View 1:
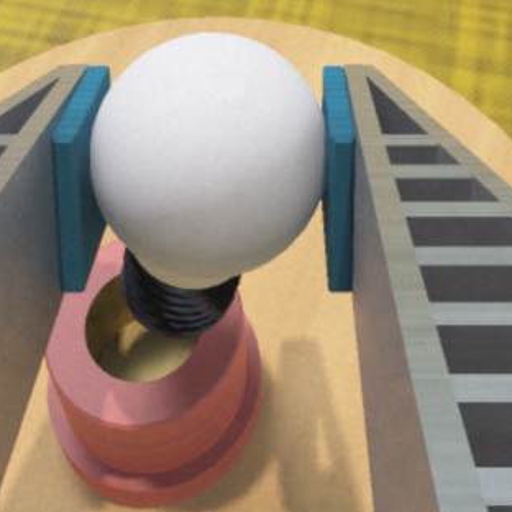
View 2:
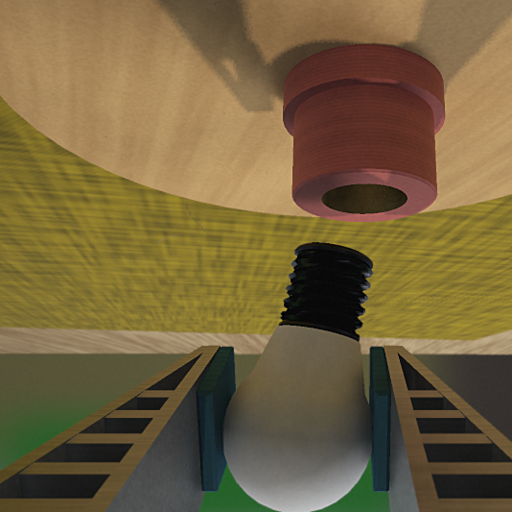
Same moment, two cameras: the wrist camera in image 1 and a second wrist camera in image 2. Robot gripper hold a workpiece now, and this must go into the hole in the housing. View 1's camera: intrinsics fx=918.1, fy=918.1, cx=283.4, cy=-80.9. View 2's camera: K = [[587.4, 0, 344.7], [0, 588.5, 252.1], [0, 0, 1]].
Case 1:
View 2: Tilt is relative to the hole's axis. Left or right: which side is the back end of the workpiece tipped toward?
Left
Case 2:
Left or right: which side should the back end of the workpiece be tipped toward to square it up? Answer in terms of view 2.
Right
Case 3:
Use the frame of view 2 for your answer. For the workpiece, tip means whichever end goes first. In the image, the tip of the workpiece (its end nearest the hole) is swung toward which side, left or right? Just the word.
right
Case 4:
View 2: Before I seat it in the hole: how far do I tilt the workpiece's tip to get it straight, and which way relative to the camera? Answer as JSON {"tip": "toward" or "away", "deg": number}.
{"tip": "toward", "deg": 2}
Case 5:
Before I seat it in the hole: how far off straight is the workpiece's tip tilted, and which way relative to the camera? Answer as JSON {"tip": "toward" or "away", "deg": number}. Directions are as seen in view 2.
{"tip": "away", "deg": 2}
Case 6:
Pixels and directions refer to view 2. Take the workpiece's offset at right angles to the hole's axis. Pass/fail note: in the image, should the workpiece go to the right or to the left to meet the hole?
To the right
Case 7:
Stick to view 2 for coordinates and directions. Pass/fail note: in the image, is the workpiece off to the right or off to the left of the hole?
Off to the left
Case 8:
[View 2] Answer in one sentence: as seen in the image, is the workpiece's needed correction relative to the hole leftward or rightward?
Its needed correction is rightward.
